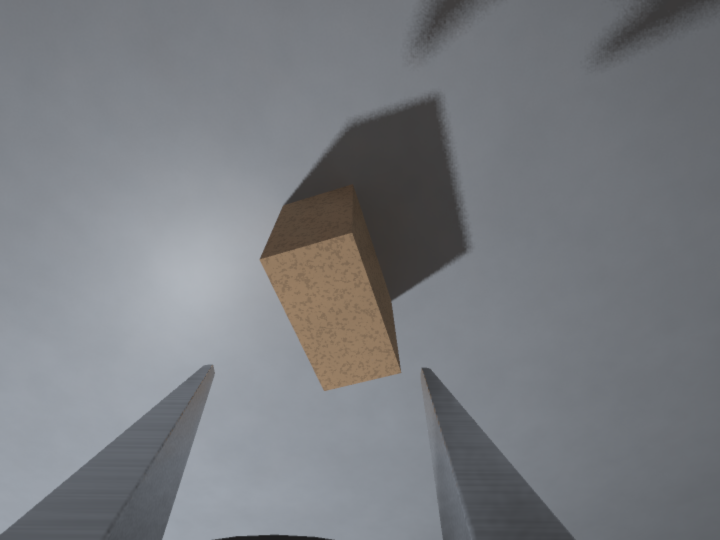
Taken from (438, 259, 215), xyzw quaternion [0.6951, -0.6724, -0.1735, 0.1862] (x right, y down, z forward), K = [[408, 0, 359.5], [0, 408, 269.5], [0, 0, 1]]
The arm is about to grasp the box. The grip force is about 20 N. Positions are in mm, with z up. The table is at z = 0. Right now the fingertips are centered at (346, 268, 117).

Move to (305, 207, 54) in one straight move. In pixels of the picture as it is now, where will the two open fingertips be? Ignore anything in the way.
(384, 343) and (513, 345)

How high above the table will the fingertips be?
54 mm

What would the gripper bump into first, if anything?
The box

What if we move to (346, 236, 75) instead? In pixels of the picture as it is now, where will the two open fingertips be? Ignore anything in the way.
(323, 298) and (483, 301)

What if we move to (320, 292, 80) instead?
(192, 350) and (346, 352)

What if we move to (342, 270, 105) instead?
(220, 353) and (409, 356)

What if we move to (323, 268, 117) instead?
(223, 418) and (413, 420)

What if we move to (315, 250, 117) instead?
(277, 434) and (462, 436)

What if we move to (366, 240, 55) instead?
(317, 232) and (470, 236)

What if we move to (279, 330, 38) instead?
(162, 356) and (280, 358)

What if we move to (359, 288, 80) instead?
(184, 272) and (358, 275)
